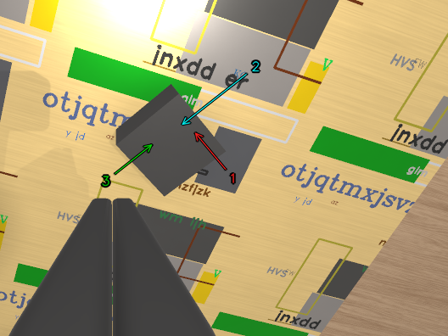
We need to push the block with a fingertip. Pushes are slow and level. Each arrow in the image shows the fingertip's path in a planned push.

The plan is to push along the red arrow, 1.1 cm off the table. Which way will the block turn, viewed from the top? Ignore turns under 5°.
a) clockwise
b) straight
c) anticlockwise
c
